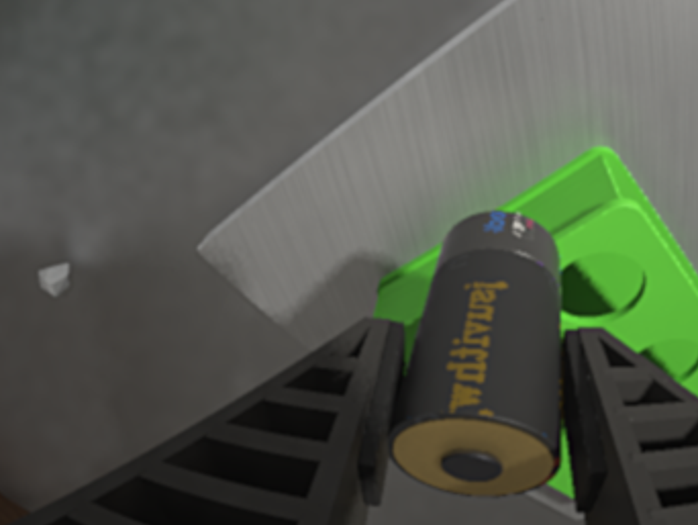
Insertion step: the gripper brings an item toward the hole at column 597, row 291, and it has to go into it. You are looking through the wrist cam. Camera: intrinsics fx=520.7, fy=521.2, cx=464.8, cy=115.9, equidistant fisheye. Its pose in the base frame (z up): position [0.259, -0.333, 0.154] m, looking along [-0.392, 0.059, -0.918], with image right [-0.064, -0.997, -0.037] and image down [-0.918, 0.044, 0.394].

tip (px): (499, 259)
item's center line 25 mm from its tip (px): (489, 343)
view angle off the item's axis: 39°
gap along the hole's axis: 20.1 mm
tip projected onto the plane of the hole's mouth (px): (498, 208)
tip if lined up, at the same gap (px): (610, 342)
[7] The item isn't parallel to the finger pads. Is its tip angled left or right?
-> right
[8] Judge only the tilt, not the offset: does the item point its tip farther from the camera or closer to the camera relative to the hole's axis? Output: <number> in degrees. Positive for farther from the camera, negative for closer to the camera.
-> 2
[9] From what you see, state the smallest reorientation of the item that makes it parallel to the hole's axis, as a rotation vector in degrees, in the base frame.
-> [5, -1, 0]
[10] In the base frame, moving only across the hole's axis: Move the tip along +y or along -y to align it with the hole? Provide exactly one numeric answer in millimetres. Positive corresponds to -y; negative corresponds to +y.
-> 27.4
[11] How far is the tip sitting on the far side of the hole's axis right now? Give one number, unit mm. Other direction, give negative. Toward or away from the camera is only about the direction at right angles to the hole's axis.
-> -33.8
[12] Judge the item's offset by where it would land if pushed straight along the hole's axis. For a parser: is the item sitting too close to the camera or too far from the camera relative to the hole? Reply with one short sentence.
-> It is too close to the camera.
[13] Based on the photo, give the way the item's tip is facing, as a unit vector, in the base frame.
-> [-0.01, -0.09, -1.00]
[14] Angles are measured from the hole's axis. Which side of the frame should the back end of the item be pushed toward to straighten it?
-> Right
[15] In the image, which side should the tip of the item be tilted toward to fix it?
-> Left
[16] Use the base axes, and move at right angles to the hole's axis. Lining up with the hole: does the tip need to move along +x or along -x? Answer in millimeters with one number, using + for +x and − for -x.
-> -30.0
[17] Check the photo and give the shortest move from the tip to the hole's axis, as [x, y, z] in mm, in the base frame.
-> [-30.0, -27.4, 0.0]
